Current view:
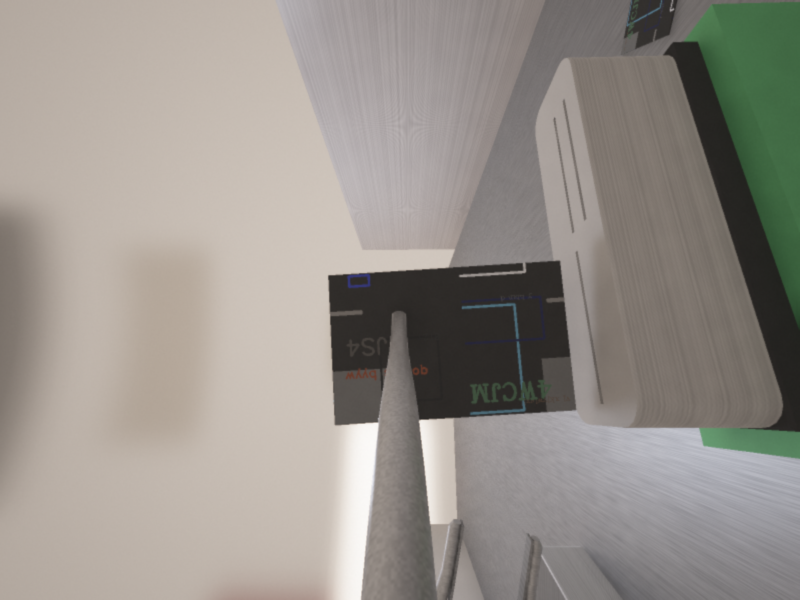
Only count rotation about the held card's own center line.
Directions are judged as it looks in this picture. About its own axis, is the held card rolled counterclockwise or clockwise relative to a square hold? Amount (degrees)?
counterclockwise, 26 degrees

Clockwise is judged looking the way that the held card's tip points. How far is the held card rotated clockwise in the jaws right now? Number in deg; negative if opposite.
-26
